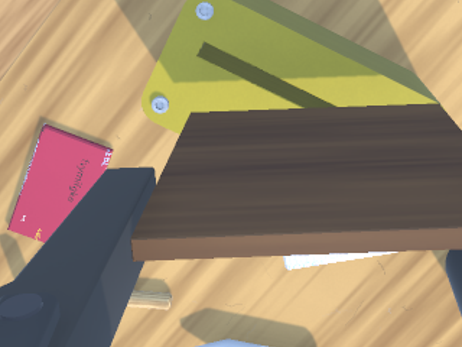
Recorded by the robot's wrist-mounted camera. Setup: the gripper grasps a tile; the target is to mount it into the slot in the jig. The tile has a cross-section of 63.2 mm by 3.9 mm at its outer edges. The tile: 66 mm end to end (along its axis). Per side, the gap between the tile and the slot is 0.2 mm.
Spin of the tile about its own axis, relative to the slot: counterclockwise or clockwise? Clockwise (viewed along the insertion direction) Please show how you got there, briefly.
Across its leading end, its midline runs from [191, 119] to [438, 110]
Matched to the slot, that would run from [202, 60] to [422, 166]
So it's rolled about 29° counterclockwise
Answer: Counterclockwise
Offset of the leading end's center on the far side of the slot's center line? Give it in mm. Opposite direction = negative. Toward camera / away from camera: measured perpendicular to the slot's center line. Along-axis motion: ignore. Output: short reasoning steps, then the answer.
Leading end at [315, 114], slot at [308, 101]
Gap along the axis ≈ 8.1 mm
Pushed straight in, it lands at [313, 105]
Its miss has a component of 4.9 px away from the camera
Scale that way ≈ 3.59 px/mm
Offset = 4.9 / 3.59 = 1.4 mm
Answer: 1.4
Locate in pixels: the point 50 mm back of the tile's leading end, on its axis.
[328, 198]
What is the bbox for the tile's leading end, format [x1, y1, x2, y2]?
[190, 103, 438, 126]
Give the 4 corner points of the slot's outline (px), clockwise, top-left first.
[204, 42], [416, 145], [408, 158], [197, 56]
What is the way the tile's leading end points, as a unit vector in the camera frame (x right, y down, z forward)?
[-0.01, -0.24, 0.97]
